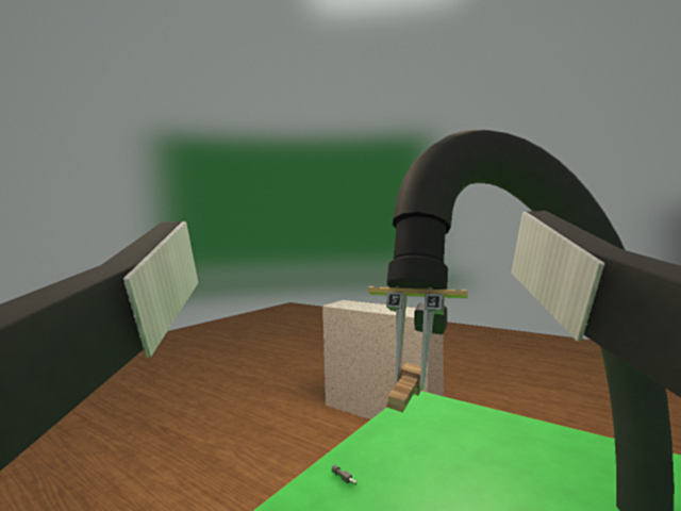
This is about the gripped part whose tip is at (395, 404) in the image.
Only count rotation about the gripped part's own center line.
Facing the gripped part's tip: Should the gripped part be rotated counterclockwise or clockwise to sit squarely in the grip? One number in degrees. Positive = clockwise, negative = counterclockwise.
-10.6

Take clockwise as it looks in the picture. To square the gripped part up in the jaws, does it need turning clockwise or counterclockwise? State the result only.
Counterclockwise

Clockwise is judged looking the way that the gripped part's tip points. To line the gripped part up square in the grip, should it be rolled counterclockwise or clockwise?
Clockwise
